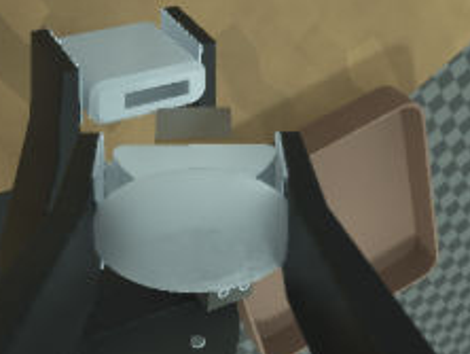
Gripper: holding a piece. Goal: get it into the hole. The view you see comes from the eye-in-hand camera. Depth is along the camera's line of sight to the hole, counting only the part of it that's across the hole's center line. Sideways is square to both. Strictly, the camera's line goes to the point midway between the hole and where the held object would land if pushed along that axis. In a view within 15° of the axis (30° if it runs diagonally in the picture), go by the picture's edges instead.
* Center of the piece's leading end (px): [193, 114]
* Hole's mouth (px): [157, 93]
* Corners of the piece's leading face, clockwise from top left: [158, 107], [228, 107], [228, 120], [159, 120]
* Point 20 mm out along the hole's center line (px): [195, 130]
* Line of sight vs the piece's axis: 30°
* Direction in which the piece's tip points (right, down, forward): [-0.03, -0.54, 0.84]
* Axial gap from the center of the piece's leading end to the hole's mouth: 13 mm
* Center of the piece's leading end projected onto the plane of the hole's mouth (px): [169, 91]
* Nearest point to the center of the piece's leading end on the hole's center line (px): [181, 116]
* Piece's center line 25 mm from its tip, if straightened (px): [248, 165]
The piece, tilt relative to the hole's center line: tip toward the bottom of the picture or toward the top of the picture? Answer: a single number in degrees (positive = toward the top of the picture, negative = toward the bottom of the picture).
21
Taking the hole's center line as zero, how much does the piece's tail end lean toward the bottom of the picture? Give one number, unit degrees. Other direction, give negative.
21
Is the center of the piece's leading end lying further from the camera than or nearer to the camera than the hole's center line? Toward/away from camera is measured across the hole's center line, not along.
Further
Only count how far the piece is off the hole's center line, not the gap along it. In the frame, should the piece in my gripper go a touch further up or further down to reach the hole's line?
down
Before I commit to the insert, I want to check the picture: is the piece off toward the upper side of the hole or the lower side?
It's off toward the upper side in the picture.
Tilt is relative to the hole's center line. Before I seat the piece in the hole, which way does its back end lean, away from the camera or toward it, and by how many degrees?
Toward the camera, by 18 degrees.
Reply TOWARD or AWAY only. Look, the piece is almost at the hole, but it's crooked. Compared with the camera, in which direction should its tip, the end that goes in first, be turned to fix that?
TOWARD
